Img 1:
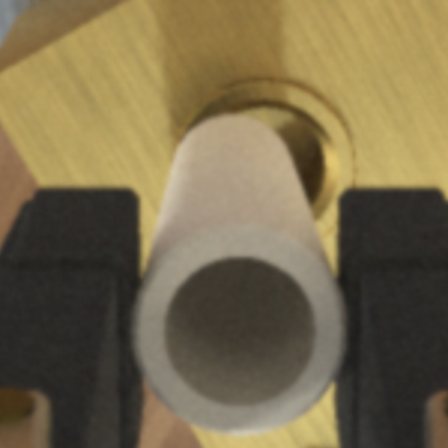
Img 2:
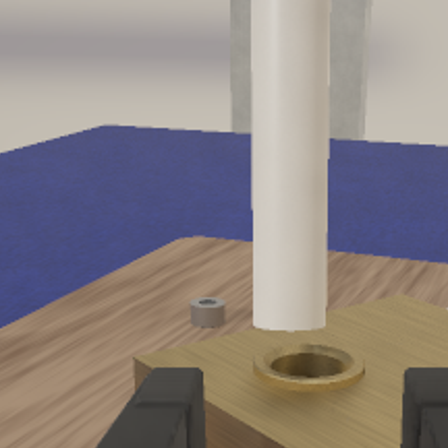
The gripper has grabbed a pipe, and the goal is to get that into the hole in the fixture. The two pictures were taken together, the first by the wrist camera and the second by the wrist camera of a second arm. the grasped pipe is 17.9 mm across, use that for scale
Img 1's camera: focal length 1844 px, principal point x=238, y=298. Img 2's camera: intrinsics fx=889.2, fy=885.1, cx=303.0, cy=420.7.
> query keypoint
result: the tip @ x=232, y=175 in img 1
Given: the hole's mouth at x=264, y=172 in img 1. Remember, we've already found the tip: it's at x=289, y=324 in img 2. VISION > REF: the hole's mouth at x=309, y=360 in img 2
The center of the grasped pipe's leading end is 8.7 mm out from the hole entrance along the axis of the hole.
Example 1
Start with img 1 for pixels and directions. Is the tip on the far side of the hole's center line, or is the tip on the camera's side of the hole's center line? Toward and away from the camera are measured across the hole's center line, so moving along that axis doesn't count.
Camera's side
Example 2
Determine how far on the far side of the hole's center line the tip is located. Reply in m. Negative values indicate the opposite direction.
-0.0021
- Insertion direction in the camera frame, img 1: [0.00, -0.34, 0.94]
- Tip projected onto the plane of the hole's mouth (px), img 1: x=232, y=159
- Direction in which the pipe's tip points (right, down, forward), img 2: [-0.01, 0.97, 0.26]
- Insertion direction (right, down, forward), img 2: [-0.03, 0.90, 0.43]
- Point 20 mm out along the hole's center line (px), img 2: x=311, y=282
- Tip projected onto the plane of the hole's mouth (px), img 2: x=288, y=357
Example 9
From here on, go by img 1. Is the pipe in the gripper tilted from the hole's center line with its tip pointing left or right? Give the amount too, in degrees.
Left, 1 degree
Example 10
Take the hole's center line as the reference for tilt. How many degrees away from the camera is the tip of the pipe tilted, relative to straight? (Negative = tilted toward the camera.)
10°
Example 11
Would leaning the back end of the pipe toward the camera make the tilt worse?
Yes
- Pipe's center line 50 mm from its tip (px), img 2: x=290, y=112
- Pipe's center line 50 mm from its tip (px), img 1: x=234, y=219
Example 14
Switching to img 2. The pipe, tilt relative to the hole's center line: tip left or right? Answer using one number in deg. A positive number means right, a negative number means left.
+1
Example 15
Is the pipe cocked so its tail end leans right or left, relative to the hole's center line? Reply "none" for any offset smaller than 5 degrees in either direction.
none
